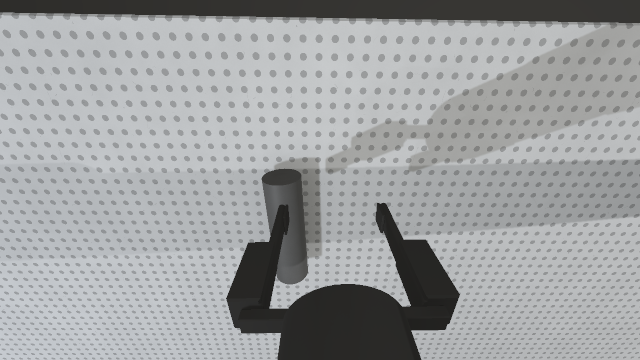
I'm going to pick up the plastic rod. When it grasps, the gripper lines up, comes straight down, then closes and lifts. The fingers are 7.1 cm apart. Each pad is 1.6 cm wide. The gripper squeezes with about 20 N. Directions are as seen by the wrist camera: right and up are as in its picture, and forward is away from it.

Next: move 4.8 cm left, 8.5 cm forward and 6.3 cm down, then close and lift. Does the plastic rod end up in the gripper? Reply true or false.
true

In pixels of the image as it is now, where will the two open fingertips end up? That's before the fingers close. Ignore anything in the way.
(257, 256) and (317, 255)
